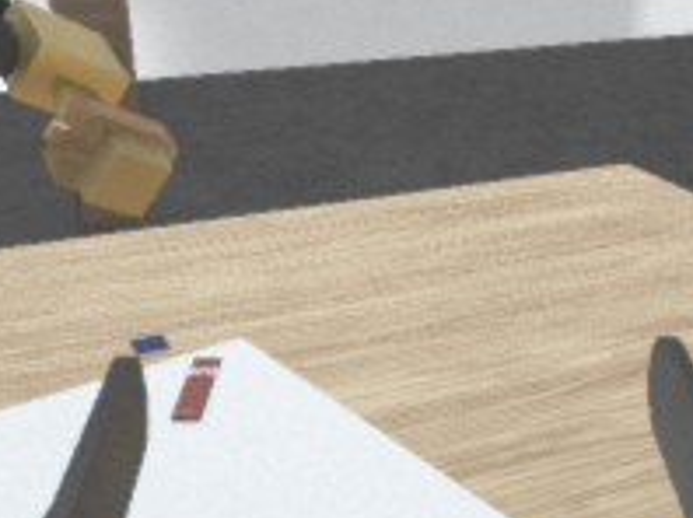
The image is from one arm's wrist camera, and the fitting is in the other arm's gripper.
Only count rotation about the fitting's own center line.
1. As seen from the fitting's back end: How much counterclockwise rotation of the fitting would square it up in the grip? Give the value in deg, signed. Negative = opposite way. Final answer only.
-8
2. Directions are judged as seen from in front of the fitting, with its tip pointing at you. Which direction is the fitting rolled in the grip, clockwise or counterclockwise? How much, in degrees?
clockwise, 8 degrees
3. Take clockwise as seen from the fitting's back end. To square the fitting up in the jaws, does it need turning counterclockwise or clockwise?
clockwise
